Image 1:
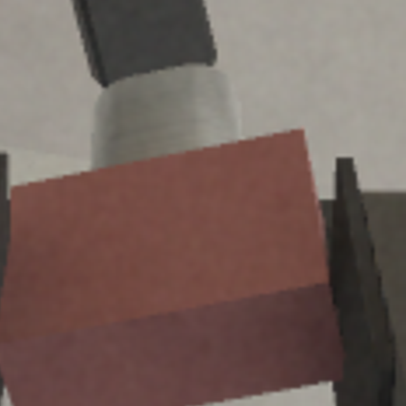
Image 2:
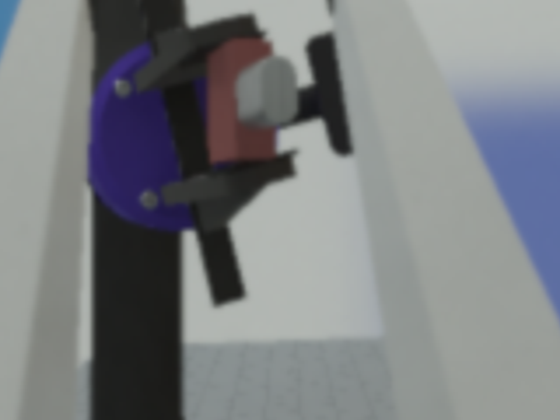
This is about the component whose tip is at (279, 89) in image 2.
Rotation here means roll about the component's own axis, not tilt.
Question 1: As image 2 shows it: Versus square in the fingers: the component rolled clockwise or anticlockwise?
clockwise
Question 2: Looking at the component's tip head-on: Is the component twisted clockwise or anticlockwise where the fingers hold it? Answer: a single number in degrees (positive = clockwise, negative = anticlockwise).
+13
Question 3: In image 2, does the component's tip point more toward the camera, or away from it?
toward
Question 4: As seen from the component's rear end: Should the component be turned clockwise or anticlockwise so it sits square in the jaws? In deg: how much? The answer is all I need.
clockwise, 13°
